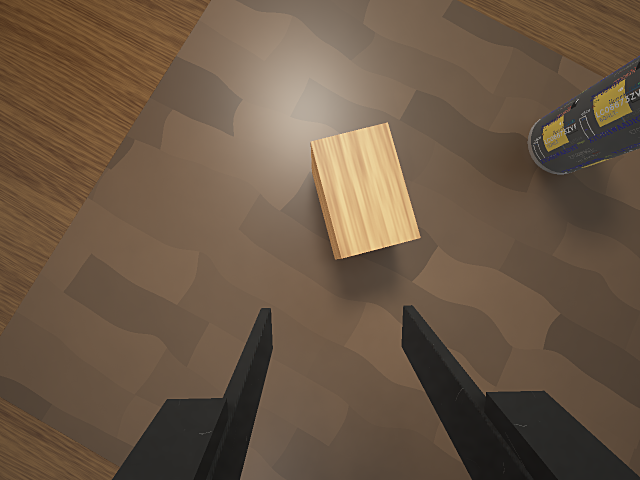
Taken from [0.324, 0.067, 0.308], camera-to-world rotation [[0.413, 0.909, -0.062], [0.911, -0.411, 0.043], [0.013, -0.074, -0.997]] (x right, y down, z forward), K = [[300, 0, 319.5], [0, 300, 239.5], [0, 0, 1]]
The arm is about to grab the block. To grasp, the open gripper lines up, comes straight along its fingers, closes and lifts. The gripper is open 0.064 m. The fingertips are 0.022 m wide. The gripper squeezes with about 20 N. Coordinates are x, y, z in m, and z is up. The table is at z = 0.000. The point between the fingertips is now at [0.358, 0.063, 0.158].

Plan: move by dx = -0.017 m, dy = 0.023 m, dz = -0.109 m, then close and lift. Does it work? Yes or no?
No

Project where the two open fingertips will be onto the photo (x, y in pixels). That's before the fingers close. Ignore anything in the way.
[307, 270] and [381, 269]

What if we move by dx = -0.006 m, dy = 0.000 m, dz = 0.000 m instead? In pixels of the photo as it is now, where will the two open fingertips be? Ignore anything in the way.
[266, 316] and [396, 314]

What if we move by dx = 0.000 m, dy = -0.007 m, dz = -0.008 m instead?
[261, 331] and [385, 329]

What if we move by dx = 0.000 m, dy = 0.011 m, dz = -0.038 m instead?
[297, 307] and [400, 305]

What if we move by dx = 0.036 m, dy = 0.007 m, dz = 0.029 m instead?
[315, 424] and [479, 420]
